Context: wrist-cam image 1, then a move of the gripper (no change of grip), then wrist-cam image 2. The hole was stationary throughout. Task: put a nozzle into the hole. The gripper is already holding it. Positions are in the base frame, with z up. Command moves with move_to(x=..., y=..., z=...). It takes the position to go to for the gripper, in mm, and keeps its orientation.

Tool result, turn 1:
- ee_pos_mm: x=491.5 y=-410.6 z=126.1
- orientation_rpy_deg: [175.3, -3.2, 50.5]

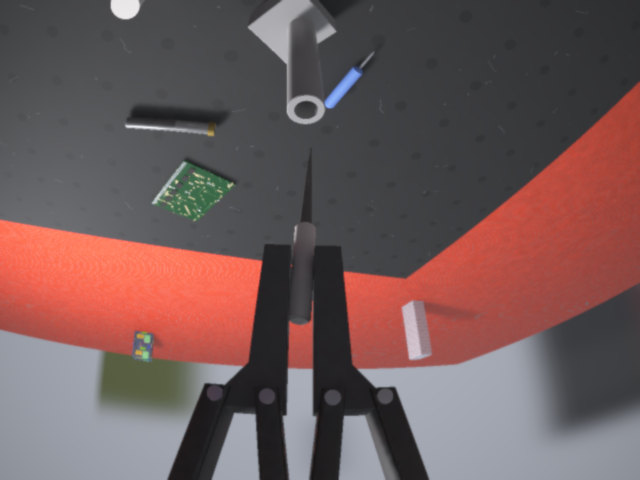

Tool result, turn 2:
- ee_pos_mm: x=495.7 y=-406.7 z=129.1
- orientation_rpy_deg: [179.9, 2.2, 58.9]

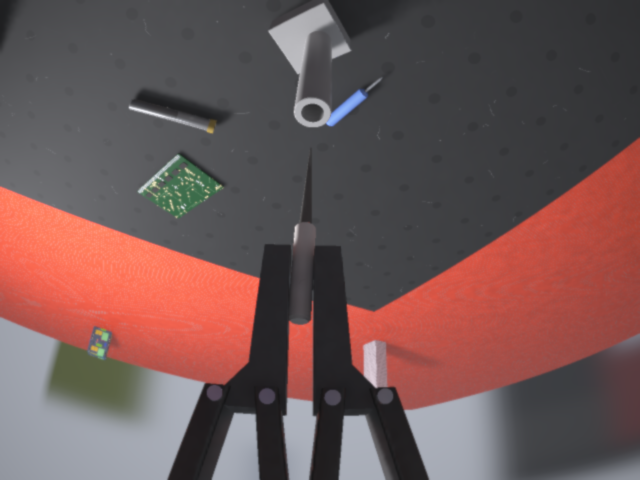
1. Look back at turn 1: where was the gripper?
x=491.5 y=-410.6 z=126.1
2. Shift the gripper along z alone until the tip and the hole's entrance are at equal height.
move_to(x=495.7, y=-406.7, z=120.9)
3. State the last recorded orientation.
[179.9, 2.2, 58.9]
